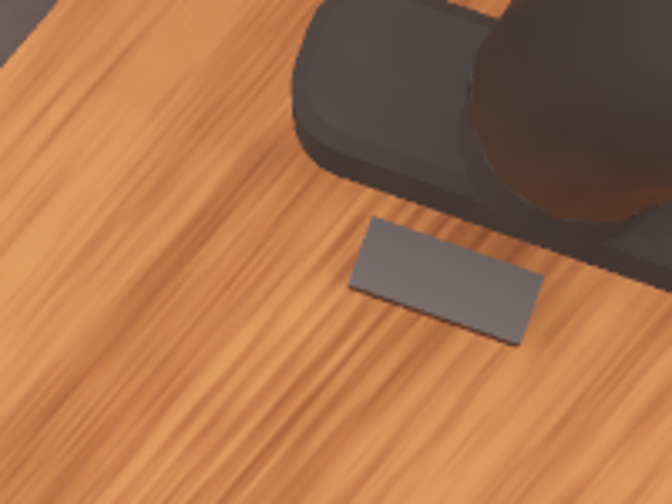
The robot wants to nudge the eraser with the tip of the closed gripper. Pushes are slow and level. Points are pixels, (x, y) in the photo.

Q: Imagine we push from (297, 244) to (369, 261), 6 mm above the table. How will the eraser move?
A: It slides along with almost no turn.
